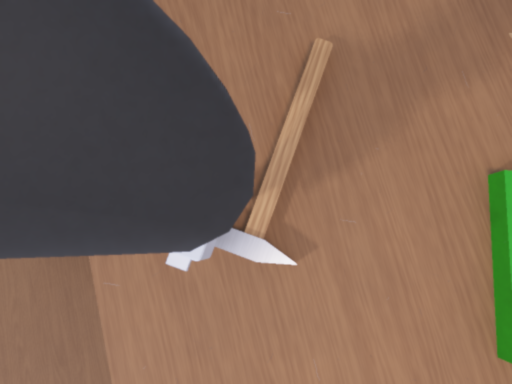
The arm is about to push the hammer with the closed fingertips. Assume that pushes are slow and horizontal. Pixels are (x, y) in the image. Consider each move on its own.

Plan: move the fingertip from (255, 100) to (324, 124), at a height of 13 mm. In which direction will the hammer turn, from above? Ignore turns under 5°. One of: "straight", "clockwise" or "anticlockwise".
clockwise

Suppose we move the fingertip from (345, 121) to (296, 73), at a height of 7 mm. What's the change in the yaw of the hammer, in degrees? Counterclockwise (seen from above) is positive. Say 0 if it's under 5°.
11

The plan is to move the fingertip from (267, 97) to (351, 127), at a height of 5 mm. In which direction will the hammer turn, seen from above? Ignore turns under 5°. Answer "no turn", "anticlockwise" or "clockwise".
clockwise

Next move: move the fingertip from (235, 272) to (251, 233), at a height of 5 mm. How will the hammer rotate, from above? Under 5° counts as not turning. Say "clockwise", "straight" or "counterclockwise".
straight

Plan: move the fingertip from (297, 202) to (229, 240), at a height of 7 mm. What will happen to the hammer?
It slides, and turns counterclockwise by about 15° (seen from above).

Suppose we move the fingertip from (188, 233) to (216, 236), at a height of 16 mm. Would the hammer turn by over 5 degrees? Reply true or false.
false

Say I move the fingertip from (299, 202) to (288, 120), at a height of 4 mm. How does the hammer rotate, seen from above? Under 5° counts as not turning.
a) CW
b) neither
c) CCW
c

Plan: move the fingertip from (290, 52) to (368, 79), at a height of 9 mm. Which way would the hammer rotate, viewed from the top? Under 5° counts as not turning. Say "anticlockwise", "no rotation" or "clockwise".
clockwise

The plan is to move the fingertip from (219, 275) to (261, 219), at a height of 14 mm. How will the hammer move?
It slides along with almost no turn.

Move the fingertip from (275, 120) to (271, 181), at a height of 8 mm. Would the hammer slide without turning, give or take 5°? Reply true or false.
false
